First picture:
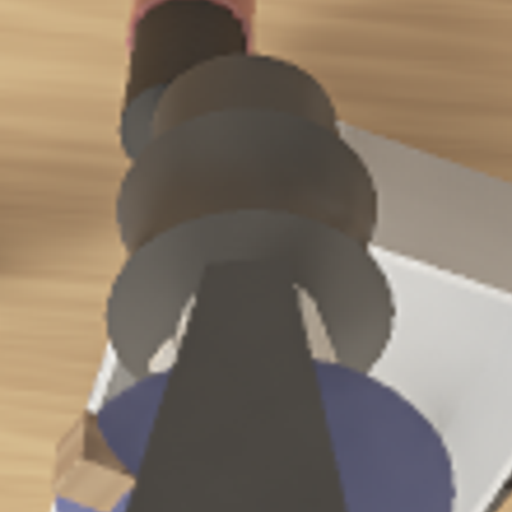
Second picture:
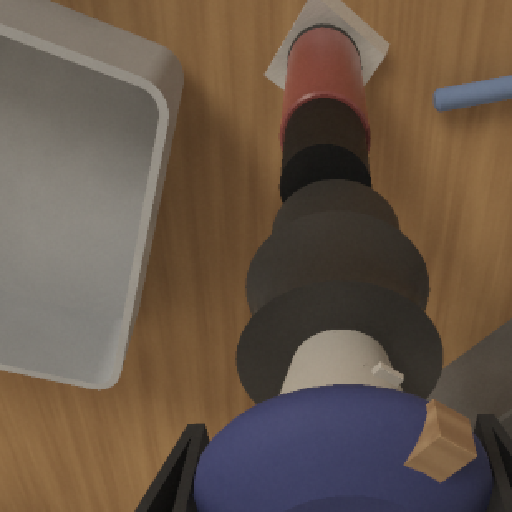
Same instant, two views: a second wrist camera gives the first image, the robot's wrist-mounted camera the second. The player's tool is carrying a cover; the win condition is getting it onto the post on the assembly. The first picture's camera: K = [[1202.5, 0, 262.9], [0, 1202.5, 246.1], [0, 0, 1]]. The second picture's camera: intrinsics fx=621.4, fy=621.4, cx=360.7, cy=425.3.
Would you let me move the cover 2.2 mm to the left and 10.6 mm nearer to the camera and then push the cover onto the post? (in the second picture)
Yes. It's already straight, so go ahead.
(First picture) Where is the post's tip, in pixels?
[182, 135]
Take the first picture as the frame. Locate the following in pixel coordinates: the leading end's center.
[244, 133]
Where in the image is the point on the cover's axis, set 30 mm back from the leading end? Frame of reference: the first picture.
[248, 252]
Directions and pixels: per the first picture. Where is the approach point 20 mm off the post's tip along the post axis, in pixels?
[176, 210]
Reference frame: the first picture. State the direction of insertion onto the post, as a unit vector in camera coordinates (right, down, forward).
[0.00, -0.65, 0.76]
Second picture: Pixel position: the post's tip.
[325, 190]
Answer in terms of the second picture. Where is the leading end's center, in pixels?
[336, 240]
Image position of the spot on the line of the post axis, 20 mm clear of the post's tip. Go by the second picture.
[326, 235]
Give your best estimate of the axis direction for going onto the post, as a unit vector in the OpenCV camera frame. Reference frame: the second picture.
[-0.05, -0.72, 0.69]
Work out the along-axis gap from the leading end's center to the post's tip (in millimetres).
3.3 mm
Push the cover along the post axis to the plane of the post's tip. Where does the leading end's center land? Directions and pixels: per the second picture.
[336, 233]
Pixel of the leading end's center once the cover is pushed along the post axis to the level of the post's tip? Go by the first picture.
[245, 121]
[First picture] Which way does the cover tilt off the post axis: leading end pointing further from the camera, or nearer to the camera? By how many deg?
0 degrees
